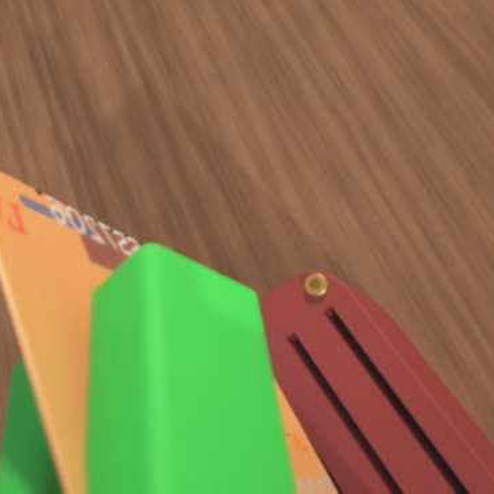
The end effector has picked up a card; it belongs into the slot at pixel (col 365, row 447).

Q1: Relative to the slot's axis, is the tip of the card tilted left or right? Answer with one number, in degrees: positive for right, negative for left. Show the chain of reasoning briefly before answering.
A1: Tip at x=279, y=391
50 mm back along its center line: x=171, y=366
If it were straight, that would be at x=177, y=387
The difference has a component of 6.1 px left
At about 5.9 px/mm, that's 6.1 / 5.9 = 1.0 mm
Its back end leans asin(1.0 / 50) = 1° that way, so its tip points right
Answer: 1
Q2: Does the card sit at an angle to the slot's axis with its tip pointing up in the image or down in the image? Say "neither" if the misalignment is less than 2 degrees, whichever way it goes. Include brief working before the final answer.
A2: Tip at x=279, y=391
50 mm back along its center line: x=171, y=366
If it were straight, that would be at x=177, y=387
The difference has a component of 21.1 px up in the image
At about 6.9 px/mm, that's 21.1 / 6.9 = 3.1 mm
Its back end leans asin(3.1 / 50) = 4° that way, so its tip points down in the image
Answer: Down
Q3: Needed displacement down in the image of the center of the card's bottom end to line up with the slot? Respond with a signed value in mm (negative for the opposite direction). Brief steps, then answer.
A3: Tip at x=279, y=391, slot at x=365, y=447
Gap along the axis ≈ 11.1 mm
Pushed straight in, it lands at x=294, y=391
Its miss has a component of 55.2 px up in the image
Scale that way ≈ 4.88 px/mm
Offset = 55.2 / 4.88 = 11.3 mm
Answer: 11.3
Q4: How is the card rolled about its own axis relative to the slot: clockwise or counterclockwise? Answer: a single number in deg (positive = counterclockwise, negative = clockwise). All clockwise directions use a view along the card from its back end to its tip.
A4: -3
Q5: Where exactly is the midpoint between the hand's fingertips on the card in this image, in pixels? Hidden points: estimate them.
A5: x=126, y=331
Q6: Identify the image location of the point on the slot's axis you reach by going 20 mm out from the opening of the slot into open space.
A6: x=344, y=454
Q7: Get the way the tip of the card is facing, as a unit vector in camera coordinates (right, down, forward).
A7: [0.53, 0.35, 0.77]
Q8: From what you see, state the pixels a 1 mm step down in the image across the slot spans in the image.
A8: 5.2
